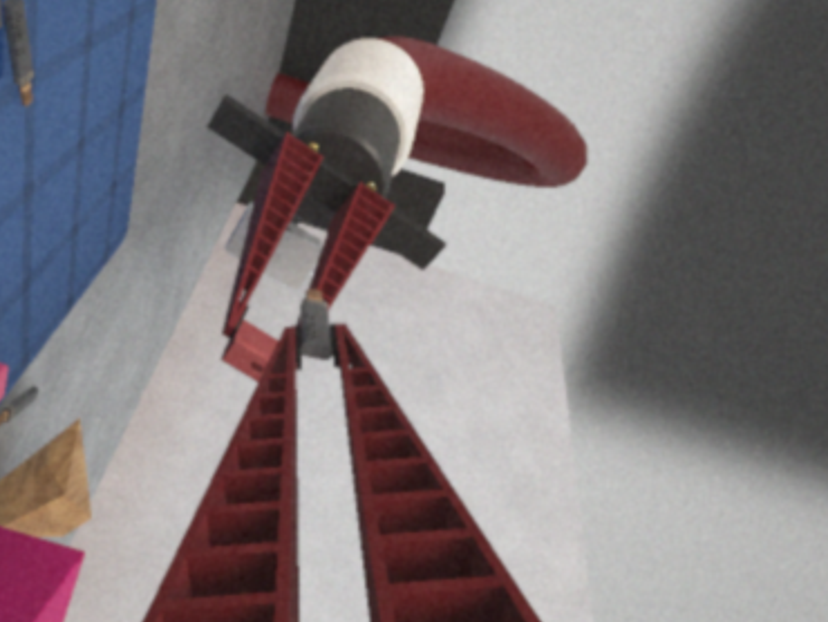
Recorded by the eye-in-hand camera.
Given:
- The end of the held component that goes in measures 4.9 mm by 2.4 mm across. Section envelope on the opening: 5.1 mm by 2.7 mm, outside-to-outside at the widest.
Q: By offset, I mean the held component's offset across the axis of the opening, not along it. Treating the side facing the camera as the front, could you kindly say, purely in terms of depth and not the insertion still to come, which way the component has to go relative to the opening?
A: Toward the back
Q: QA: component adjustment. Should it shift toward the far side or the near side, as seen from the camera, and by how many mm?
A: Far side, 37.7 mm
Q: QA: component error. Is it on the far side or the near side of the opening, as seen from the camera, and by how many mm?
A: Near side, 37.7 mm
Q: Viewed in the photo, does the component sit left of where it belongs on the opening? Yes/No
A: No
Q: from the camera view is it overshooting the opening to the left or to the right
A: to the right
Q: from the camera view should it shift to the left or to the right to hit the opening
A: to the left
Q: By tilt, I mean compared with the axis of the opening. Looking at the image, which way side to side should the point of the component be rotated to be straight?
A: Right
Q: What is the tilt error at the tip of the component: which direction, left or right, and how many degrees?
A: Left, 4.7°
